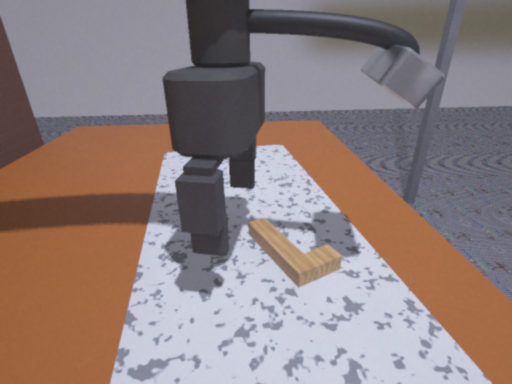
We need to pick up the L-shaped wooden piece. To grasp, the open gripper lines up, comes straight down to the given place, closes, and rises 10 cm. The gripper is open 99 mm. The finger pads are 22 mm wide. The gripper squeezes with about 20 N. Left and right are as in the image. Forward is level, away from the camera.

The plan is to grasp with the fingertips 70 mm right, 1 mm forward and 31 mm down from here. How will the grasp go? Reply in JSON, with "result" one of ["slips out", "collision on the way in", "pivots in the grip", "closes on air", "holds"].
{"result": "collision on the way in"}
